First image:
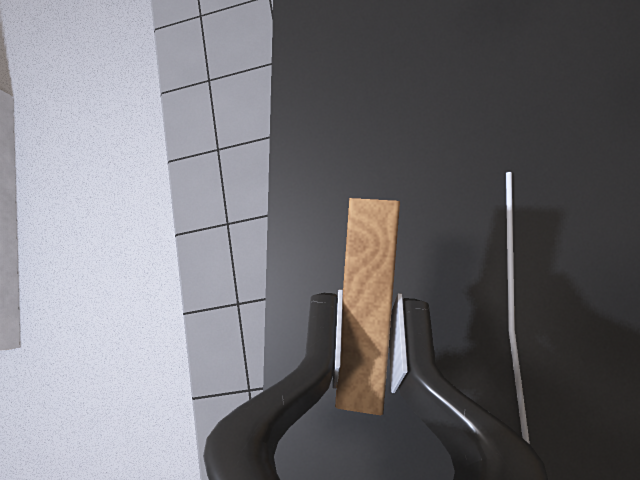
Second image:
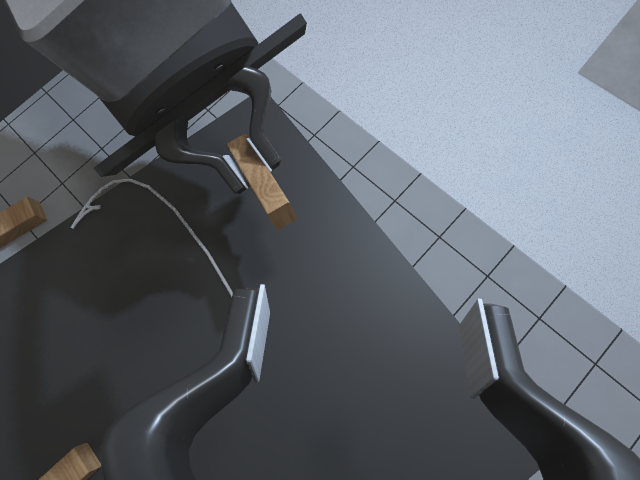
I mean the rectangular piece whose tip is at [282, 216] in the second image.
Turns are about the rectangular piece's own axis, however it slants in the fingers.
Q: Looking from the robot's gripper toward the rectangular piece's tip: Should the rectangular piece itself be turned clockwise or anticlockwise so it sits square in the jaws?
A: clockwise

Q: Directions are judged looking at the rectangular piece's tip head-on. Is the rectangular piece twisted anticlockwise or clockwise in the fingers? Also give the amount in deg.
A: 9° clockwise
